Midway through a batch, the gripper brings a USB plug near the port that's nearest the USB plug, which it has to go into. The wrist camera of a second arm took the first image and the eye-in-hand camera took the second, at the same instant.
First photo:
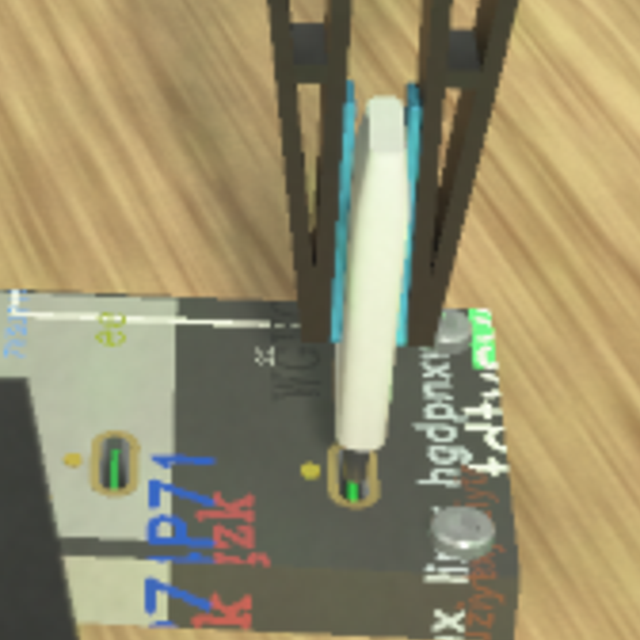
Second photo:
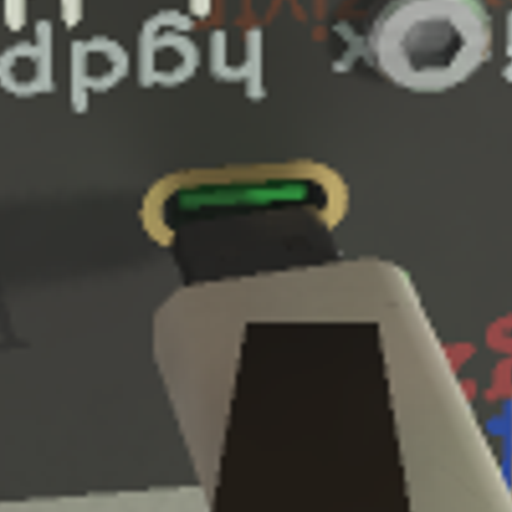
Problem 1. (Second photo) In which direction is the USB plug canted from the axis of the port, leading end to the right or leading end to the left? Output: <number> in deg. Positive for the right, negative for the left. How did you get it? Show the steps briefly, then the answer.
Leading end at [246, 231]
10 mm back along its center line: [293, 345]
If it were straight, that would be at [270, 348]
The difference has a component of 23.8 px to the right
At about 20.1 px/mm, that's 23.8 / 20.1 = 1.2 mm
Its back end leans asin(1.2 / 10) = 7° that way, so its leading end points to the left
So: -7
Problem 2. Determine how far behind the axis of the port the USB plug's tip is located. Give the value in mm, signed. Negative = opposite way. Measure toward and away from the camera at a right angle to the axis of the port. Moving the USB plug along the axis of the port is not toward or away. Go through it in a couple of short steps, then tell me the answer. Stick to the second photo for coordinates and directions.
The second photo: leading end at [246, 231], port at [244, 205]
The first photo: leading end at [354, 455], port at [352, 474]
Let g be the gap along the axis, d the offset away from the second photo's camera, and s the offset to the right in the second photo
s ≈ -0.2 mm
In the second photo it looks 1.3 mm out along the axis: 0.58 g + 0.81 d = 1.3
In the first photo it looks 1.9 mm out along the axis: 0.78 g - 0.15 d - 0.6 s = 1.9
Solving: g = 2.3 mm, d = 0.0 mm
So: 0.0
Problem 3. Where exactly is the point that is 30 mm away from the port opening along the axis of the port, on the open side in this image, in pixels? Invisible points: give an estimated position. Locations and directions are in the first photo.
[371, 234]
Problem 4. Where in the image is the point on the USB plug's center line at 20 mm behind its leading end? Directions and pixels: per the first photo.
[368, 312]
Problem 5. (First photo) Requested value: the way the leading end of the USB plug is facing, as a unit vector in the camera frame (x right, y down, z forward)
[0.01, 0.79, 0.61]
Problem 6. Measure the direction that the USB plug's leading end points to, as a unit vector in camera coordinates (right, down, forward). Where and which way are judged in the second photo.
[-0.24, -0.44, 0.86]
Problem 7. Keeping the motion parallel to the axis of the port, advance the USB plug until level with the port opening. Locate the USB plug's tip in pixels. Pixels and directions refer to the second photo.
[241, 205]
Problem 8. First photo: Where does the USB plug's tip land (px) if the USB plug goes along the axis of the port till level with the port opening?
[352, 473]
